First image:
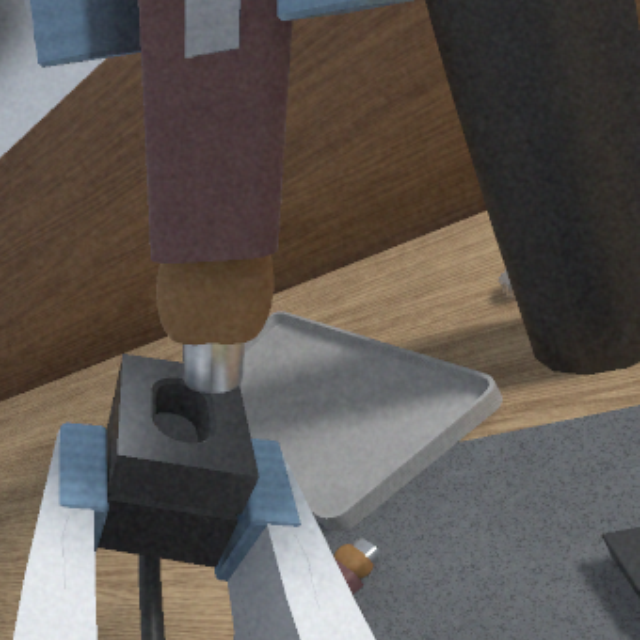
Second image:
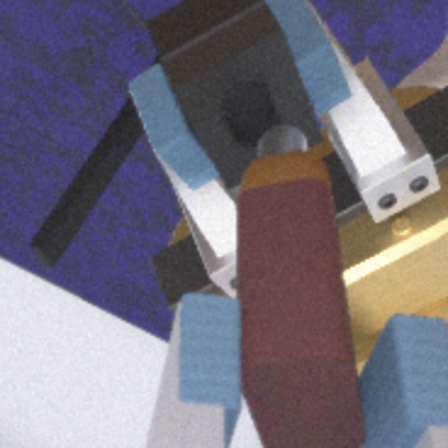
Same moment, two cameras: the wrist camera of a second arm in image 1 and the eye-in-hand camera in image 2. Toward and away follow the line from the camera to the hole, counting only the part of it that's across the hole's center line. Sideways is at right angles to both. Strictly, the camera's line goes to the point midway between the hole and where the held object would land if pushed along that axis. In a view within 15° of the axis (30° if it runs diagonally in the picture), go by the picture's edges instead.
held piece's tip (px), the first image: [214, 370]
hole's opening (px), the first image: [183, 408]
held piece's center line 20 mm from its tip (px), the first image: [215, 236]
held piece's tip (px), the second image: [285, 158]
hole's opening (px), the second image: [252, 117]
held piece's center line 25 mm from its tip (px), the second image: [293, 258]
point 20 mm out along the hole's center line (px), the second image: [288, 187]
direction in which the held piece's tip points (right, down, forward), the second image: [0.06, -0.77, 0.63]
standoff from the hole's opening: 0.0104 m
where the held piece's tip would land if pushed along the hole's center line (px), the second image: [267, 124]
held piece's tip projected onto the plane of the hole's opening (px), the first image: [196, 422]
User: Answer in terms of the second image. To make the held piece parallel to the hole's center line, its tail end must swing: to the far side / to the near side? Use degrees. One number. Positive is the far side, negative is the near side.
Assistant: 8
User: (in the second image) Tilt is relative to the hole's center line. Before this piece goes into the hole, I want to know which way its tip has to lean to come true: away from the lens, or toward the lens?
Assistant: Toward the lens
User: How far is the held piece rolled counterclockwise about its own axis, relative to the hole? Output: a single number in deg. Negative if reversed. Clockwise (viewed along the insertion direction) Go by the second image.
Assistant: -9
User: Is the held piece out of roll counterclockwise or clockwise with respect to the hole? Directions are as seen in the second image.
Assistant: clockwise
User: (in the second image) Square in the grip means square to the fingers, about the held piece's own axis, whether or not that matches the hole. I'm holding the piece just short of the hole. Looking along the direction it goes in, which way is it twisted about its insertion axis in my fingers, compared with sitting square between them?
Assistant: Counterclockwise
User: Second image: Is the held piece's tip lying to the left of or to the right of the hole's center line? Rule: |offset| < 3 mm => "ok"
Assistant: ok
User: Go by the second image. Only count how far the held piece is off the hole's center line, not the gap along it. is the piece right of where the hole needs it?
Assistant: yes
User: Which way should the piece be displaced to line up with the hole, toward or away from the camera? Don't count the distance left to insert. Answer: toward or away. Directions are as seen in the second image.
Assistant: toward
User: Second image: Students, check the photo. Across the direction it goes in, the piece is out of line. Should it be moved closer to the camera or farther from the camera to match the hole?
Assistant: Closer
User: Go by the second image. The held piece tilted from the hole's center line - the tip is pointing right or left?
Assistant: right
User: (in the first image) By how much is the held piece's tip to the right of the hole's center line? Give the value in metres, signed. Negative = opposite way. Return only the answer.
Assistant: 0.0027
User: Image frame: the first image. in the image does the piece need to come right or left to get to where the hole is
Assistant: left
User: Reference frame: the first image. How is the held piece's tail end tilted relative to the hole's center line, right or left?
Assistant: left
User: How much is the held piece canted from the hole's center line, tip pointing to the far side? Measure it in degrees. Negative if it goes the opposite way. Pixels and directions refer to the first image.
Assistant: -4
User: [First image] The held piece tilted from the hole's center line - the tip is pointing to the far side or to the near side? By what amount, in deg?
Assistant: 4° to the near side
